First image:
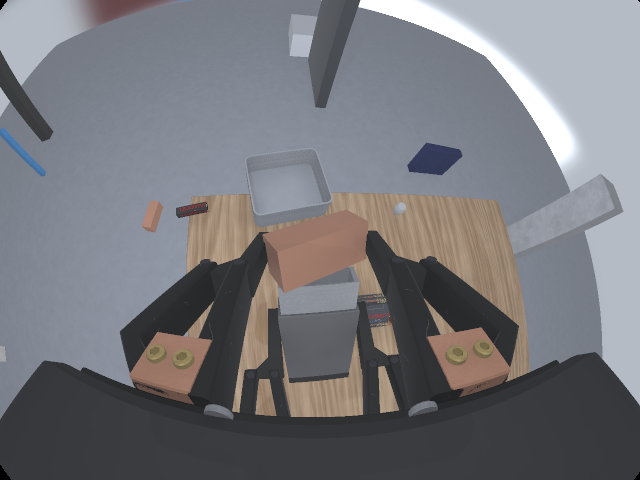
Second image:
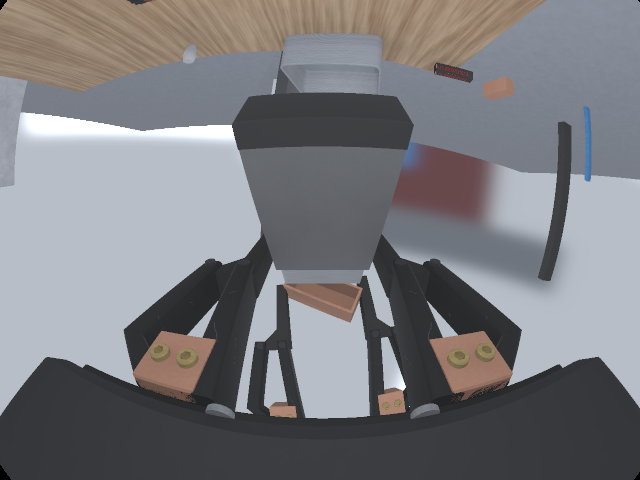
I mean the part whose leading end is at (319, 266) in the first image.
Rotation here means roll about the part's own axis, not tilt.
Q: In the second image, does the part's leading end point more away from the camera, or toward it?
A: Toward
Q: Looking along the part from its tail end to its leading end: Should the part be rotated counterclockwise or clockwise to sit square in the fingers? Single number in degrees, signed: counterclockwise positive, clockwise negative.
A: -31
